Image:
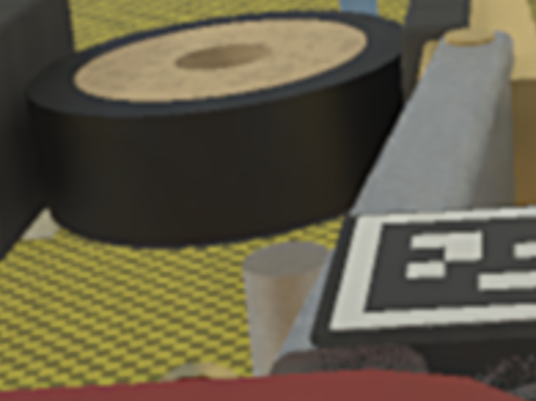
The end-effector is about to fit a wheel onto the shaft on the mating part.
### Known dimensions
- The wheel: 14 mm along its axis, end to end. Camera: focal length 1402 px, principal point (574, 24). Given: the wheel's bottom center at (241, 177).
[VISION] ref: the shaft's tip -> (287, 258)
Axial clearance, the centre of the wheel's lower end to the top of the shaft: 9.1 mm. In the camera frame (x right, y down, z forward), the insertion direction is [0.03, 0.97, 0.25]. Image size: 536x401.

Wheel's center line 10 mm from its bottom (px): (229, 94)
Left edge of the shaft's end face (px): (242, 264)
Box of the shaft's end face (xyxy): [242, 241, 331, 276]
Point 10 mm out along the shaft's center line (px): (279, 176)
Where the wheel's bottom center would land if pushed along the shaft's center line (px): (248, 251)
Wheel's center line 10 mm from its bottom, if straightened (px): (233, 94)

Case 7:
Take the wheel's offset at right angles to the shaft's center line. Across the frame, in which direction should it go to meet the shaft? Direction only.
right

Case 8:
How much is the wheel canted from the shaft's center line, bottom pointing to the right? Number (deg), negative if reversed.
2.6

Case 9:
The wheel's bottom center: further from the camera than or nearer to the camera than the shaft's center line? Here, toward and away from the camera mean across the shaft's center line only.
Further

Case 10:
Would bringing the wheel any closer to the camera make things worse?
No
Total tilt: 2.7°
